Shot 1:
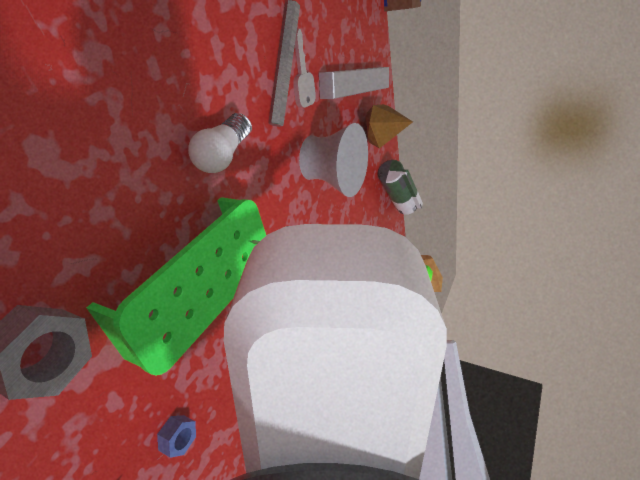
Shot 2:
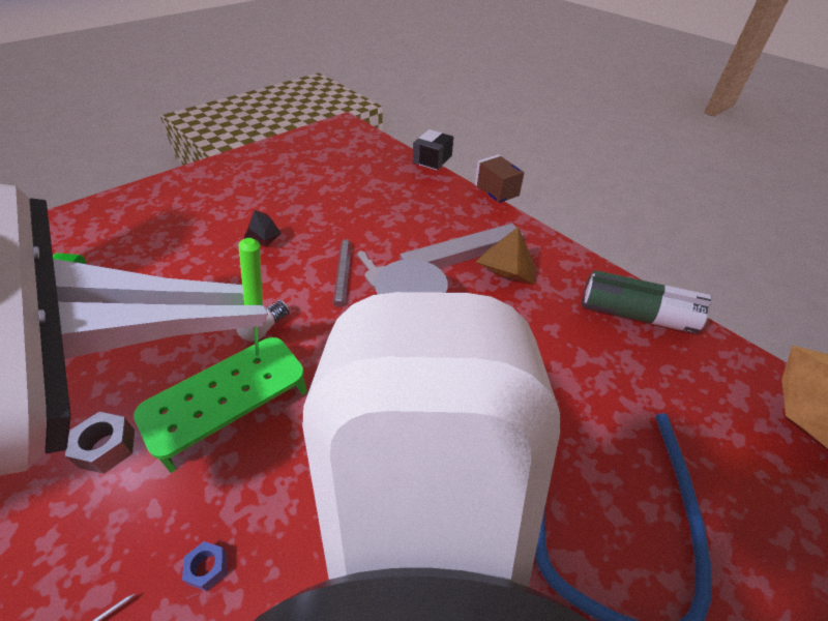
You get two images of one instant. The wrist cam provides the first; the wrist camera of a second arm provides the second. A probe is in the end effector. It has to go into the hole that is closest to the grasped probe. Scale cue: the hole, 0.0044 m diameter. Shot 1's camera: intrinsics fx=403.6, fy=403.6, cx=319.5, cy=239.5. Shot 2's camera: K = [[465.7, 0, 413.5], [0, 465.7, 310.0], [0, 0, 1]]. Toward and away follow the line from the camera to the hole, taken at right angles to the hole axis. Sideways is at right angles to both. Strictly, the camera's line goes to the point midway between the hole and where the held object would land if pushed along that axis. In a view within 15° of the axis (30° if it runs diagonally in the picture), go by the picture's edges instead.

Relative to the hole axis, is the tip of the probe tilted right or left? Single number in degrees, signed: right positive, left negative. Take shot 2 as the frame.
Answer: -9
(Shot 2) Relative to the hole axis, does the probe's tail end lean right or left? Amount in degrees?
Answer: right, 9°
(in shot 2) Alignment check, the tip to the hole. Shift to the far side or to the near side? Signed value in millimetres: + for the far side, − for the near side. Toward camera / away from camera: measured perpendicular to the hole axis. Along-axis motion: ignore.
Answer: 2.4
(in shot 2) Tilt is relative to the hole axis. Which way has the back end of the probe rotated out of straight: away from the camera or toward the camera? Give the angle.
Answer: Toward the camera, 5°
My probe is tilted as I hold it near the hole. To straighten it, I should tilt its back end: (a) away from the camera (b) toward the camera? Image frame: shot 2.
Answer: a
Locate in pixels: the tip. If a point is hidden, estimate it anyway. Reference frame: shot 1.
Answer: (248, 240)
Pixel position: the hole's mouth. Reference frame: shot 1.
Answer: (237, 235)
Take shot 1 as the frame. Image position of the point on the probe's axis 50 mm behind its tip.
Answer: (352, 261)
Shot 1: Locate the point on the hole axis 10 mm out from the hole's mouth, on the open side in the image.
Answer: (254, 238)
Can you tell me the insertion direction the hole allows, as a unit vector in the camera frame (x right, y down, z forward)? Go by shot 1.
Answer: [-0.87, -0.16, 0.47]
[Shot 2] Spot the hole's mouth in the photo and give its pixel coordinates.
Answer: (257, 360)
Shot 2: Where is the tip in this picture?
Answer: (257, 357)
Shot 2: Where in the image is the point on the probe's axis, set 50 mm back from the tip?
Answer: (253, 294)
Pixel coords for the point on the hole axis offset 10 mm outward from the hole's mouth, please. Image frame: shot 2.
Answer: (253, 349)
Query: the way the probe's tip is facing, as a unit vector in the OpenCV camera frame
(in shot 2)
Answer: [-0.20, 0.67, 0.72]
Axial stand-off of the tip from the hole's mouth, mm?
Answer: 5.5 mm
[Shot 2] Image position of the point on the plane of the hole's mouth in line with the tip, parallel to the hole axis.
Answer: (259, 363)
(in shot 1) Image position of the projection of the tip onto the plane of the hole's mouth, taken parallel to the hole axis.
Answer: (239, 239)
